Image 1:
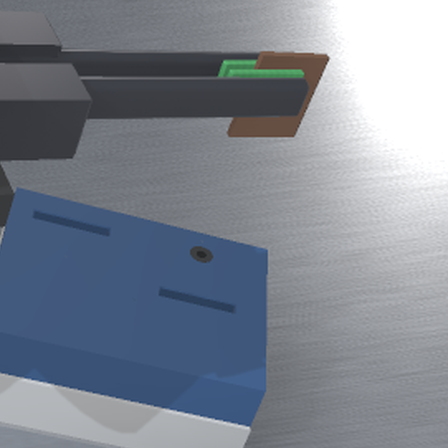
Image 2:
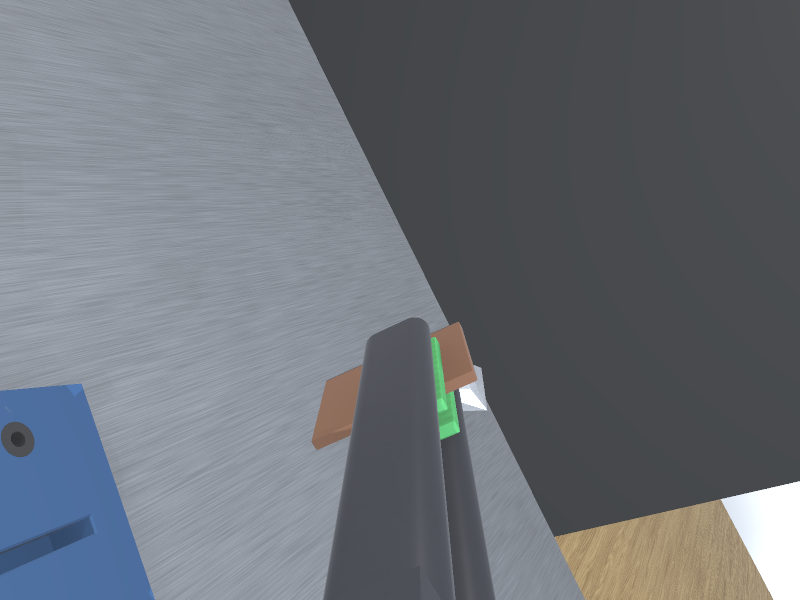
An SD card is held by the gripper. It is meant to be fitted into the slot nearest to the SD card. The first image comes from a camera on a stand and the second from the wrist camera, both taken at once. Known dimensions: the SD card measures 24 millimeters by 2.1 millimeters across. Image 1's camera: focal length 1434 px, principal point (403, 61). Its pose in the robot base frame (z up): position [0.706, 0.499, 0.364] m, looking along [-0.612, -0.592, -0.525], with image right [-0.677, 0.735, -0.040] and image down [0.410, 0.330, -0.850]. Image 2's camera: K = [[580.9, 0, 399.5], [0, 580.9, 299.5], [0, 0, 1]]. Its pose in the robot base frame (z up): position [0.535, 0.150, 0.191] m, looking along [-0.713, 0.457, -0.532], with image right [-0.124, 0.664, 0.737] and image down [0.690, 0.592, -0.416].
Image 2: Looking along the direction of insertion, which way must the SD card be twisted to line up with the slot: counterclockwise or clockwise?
clockwise
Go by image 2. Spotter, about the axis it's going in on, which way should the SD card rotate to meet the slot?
Clockwise
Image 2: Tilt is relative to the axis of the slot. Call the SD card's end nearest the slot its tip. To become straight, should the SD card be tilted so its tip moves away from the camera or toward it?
It should be tilted so its tip moves away from the camera.
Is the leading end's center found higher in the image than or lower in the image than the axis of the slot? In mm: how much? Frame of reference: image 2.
1.7 mm higher
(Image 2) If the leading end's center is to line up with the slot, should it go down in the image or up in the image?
Down
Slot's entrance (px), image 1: (198, 299)
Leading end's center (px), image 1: (260, 135)
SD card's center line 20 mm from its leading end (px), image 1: (282, 85)
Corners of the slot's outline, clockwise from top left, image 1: (160, 286), (235, 304), (234, 312), (160, 295)
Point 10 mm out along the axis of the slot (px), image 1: (206, 277)
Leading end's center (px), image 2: (321, 412)
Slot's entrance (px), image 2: (50, 542)
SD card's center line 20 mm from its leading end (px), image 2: (411, 372)
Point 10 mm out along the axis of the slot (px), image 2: (87, 526)
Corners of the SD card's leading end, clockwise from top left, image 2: (325, 381), (330, 388), (316, 450), (310, 441)
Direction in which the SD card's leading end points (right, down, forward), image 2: [-0.90, 0.42, 0.13]
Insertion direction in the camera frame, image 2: [-0.89, 0.42, 0.16]
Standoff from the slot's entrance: 69.1 mm
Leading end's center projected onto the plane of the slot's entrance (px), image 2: (47, 535)
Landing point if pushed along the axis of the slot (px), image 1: (197, 296)
